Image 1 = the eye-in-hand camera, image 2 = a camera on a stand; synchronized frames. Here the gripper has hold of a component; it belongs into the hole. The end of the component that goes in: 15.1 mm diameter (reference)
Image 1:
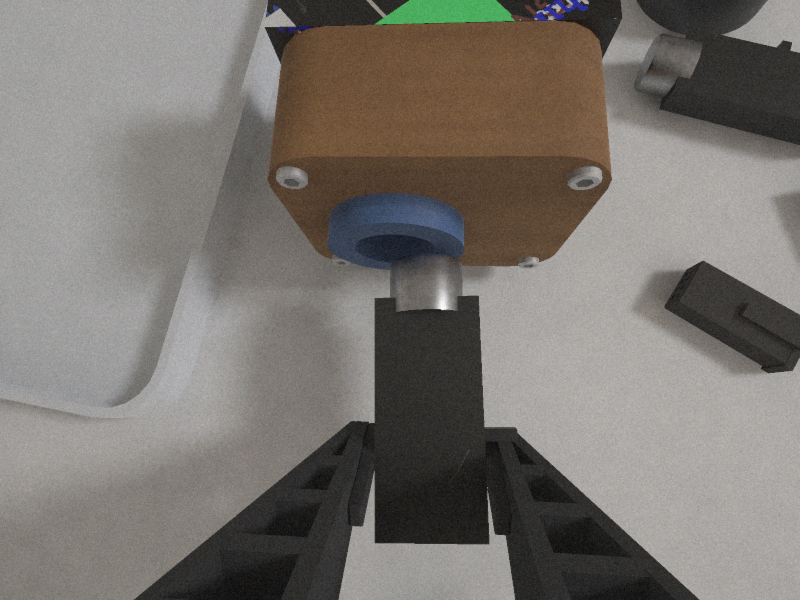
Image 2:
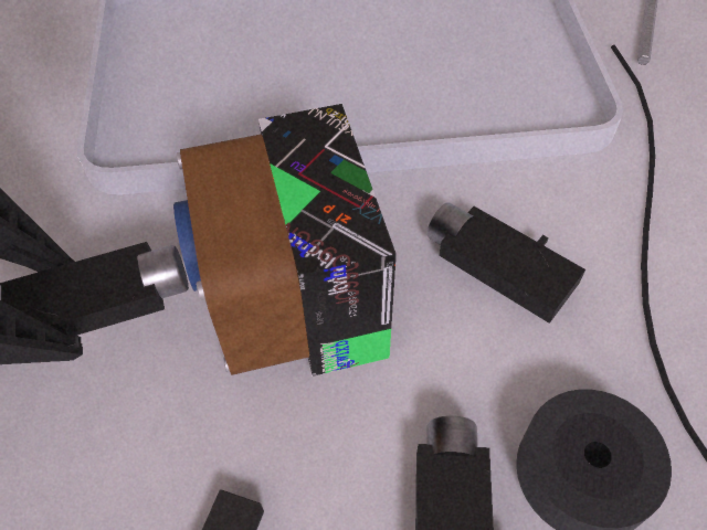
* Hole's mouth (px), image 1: (395, 249)
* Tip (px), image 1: (425, 263)
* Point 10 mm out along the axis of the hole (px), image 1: (393, 296)
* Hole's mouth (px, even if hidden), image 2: (184, 247)
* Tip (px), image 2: (181, 267)
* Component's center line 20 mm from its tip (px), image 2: (117, 286)
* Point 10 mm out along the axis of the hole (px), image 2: (152, 253)
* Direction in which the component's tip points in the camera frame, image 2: [0.95, -0.28, 0.11]
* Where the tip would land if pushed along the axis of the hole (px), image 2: (188, 266)
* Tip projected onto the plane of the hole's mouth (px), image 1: (425, 253)

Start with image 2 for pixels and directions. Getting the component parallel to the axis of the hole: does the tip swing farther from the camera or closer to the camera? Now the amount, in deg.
1° farther

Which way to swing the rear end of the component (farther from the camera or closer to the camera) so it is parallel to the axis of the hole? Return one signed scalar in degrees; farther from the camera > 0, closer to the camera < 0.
-1

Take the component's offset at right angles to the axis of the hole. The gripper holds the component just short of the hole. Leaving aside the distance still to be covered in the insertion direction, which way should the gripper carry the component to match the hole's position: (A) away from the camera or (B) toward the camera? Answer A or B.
A

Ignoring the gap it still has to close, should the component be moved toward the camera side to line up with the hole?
No

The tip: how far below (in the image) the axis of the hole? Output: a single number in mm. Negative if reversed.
6

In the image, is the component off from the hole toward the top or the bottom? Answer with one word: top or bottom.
bottom

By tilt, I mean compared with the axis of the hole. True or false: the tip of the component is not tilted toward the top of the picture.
False
